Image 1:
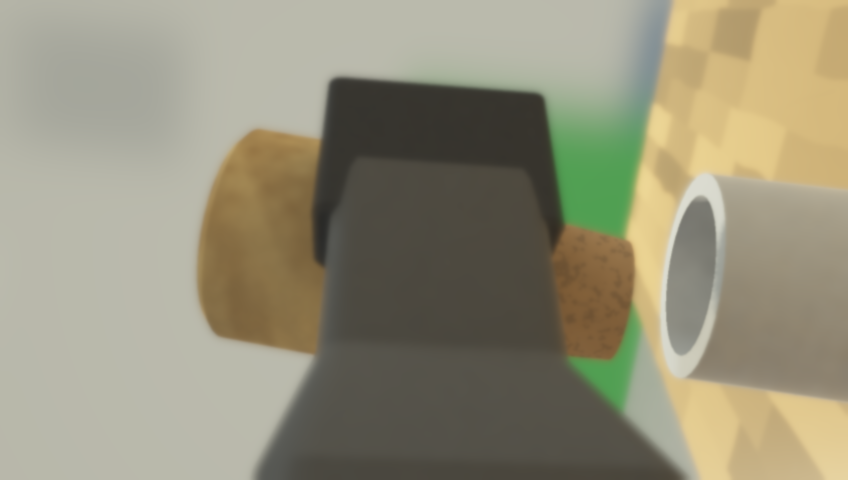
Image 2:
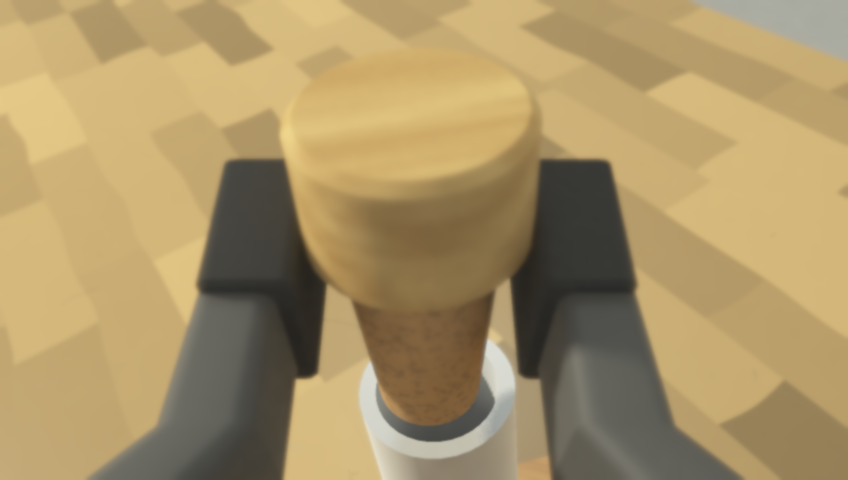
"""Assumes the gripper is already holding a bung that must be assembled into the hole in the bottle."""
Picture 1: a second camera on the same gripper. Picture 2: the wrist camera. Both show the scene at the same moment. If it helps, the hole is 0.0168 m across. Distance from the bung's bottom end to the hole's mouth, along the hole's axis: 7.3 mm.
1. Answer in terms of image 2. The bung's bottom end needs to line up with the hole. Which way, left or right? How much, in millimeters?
Right, 0.8 mm

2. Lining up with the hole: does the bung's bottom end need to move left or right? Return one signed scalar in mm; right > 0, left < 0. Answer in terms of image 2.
0.8

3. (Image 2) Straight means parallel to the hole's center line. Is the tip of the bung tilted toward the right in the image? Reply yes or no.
no

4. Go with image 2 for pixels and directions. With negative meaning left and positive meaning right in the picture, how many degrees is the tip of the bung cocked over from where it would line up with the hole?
-3°

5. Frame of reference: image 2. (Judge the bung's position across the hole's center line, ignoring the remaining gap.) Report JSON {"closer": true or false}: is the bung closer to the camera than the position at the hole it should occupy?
{"closer": true}

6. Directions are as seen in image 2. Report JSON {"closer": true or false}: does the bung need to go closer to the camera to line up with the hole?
{"closer": false}

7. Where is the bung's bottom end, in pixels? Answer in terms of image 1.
(617, 299)

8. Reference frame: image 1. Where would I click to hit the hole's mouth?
(688, 275)

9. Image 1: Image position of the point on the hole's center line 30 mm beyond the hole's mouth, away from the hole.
(404, 237)

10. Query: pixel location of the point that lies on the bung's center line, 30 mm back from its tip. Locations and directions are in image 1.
(328, 248)

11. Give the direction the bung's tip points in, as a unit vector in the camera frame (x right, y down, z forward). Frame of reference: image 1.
[0.98, 0.17, -0.06]

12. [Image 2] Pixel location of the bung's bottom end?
(429, 381)

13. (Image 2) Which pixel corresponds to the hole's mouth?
(436, 386)

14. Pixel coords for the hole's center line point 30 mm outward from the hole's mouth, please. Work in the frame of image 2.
(409, 224)

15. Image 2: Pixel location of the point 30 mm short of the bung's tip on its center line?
(416, 195)

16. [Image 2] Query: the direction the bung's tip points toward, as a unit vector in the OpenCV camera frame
[0.05, 0.73, 0.69]

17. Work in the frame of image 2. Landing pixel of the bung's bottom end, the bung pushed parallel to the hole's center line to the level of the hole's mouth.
(435, 413)

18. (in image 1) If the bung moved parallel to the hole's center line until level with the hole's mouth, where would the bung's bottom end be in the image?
(690, 310)

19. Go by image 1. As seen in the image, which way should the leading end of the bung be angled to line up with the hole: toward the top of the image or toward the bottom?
top

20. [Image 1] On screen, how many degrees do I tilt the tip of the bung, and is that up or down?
2°, up
